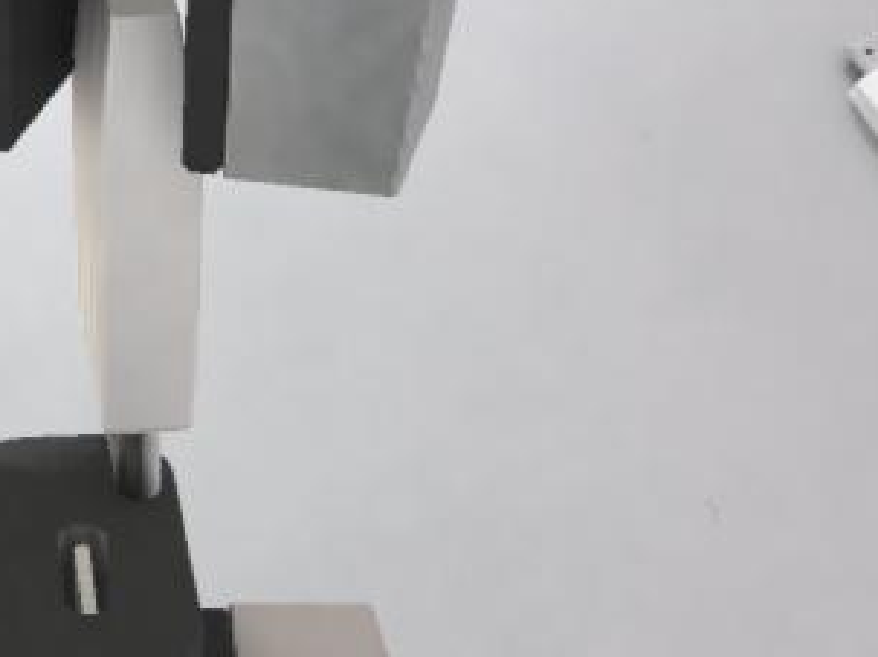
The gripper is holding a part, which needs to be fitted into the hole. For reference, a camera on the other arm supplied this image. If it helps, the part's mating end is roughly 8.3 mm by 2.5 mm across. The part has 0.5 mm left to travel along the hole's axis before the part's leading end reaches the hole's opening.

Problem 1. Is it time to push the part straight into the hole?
No. Tilt the part's tail end 5° further from the camera, pivoting on its tip. Shift the part 3 mm to the left and 10 mm nearer to the camera. Then push it straight in.

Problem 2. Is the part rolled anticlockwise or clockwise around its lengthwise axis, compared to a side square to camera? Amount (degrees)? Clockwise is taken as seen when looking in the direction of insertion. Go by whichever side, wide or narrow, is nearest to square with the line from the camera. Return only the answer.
anticlockwise, 7°

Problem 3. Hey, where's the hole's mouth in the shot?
(85, 568)

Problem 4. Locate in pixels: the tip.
(132, 460)

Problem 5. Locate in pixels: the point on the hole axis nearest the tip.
(85, 560)

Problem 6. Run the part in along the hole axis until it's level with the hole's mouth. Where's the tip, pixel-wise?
(132, 467)
